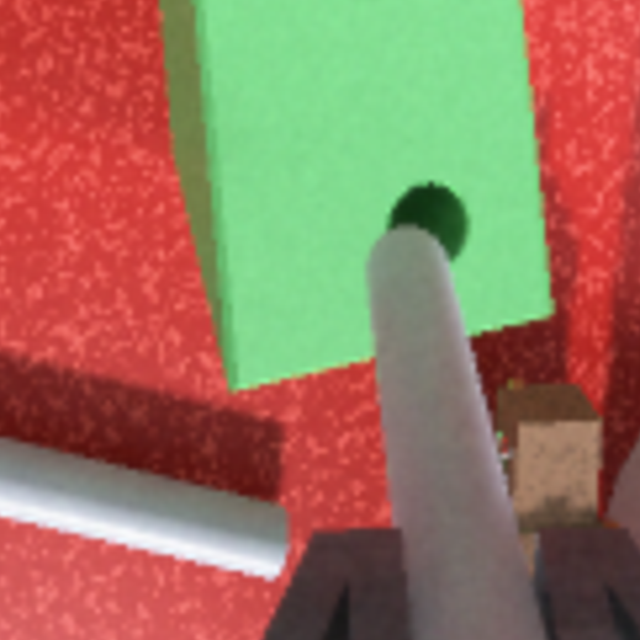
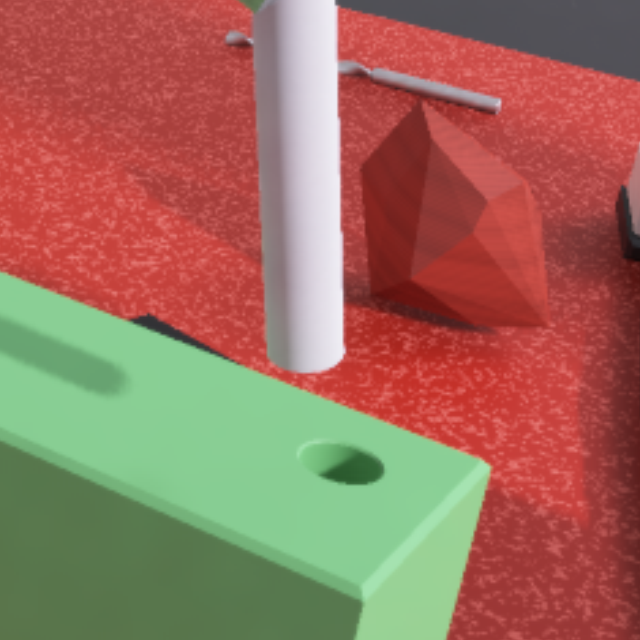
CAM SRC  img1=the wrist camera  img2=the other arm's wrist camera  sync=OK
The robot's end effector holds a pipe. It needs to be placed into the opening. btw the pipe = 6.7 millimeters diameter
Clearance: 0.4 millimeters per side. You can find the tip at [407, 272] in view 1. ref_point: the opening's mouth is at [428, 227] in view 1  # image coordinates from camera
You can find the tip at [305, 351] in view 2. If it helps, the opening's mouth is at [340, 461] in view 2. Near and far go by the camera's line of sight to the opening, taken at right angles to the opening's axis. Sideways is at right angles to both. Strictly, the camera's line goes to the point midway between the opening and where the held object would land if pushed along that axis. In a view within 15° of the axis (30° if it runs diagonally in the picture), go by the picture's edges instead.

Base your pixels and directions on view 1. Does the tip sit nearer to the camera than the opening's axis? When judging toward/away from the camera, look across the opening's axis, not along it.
yes
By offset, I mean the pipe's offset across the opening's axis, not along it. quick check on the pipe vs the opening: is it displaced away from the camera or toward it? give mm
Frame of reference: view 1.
toward the camera, 5.5 mm
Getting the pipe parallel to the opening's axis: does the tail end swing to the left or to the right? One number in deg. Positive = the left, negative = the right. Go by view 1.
-7
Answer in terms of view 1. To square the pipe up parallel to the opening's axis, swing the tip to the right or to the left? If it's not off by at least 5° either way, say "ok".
left
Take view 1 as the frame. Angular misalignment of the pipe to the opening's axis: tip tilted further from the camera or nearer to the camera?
further
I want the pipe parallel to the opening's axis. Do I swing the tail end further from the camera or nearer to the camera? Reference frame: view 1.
further
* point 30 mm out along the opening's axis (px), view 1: [563, 458]
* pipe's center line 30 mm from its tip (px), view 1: [449, 500]
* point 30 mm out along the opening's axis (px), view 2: [408, 168]
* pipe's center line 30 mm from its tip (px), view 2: [294, 50]
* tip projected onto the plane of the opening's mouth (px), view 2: [280, 467]
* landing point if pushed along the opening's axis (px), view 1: [367, 196]
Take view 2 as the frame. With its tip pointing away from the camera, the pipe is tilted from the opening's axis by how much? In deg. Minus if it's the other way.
8
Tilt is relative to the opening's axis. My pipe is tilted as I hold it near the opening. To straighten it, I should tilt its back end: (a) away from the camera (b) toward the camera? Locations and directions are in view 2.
a
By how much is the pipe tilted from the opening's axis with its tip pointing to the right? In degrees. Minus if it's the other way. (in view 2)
11
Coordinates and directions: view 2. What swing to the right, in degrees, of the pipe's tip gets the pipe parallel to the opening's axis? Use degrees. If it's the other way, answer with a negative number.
-11
